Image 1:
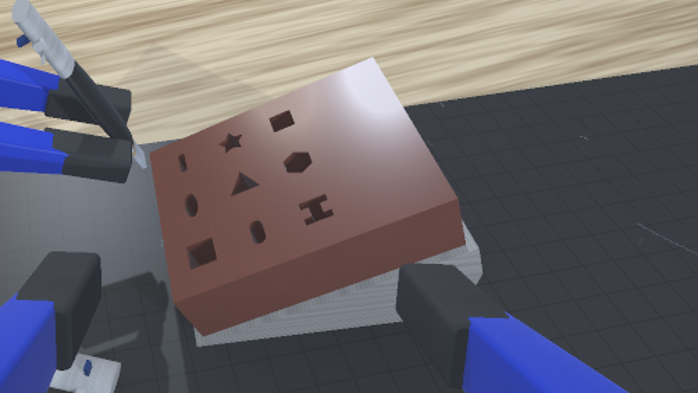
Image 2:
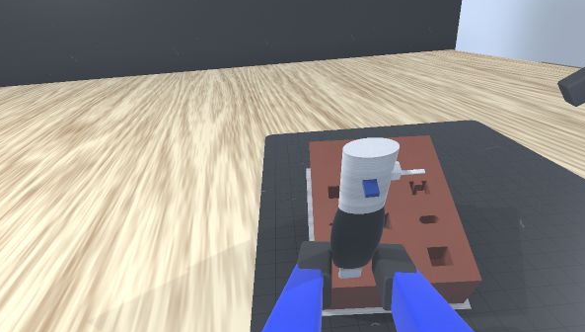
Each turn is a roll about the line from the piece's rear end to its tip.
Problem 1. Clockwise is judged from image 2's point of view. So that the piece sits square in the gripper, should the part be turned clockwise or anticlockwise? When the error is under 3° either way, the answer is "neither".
clockwise

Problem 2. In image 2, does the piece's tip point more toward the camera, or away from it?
away

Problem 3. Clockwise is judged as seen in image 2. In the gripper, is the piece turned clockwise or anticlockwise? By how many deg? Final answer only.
anticlockwise, 7.9°
